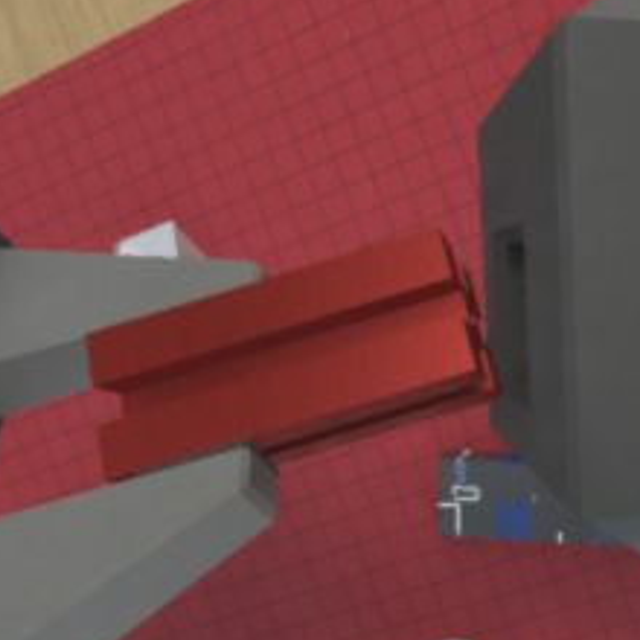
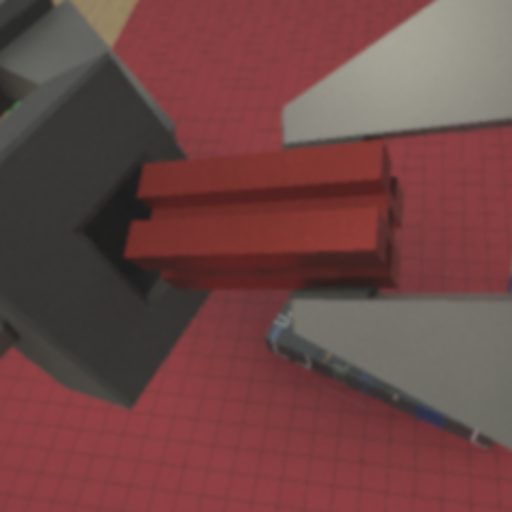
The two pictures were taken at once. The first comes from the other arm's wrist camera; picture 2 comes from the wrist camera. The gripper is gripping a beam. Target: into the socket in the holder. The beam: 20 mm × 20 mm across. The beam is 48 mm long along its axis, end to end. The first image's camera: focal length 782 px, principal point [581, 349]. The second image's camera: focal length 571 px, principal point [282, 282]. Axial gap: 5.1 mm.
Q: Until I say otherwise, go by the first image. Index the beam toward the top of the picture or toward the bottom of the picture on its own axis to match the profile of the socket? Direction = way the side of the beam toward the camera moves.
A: Down
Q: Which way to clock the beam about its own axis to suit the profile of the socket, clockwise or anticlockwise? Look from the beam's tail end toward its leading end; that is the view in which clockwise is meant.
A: Clockwise
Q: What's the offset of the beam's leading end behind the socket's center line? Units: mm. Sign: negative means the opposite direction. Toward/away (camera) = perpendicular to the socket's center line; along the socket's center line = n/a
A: 0.1
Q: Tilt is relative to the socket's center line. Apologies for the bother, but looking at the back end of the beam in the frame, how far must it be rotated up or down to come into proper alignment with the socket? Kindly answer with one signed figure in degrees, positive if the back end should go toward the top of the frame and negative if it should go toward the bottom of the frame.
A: +14°
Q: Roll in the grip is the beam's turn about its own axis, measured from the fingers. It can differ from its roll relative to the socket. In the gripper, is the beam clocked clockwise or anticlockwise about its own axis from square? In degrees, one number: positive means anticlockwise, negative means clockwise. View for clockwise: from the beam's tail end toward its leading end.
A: -26
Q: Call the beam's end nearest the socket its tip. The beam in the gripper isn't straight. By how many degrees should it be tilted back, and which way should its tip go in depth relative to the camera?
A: 15°, tip away from the camera
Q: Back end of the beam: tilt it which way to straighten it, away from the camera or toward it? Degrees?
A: Toward the camera, 15°
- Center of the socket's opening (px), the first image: [509, 314]
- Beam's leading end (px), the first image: [472, 317]
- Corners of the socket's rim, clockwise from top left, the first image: [493, 245], [520, 237], [526, 395], [499, 377]
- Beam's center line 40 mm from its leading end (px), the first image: [200, 400]
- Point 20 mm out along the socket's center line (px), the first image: [362, 321]
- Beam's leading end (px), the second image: [162, 230]
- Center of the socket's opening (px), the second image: [148, 231]
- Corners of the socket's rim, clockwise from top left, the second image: [145, 163], [200, 230], [150, 297], [85, 231]
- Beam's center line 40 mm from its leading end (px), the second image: [345, 220]
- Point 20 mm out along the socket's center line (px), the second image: [206, 227]
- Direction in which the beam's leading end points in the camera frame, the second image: [-0.93, 0.01, 0.38]
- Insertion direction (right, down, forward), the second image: [-0.73, -0.03, 0.68]
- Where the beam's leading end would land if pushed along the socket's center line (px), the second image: [148, 230]
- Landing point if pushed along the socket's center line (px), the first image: [509, 315]
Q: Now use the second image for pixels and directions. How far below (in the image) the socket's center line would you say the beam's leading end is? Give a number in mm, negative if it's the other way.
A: 0.0
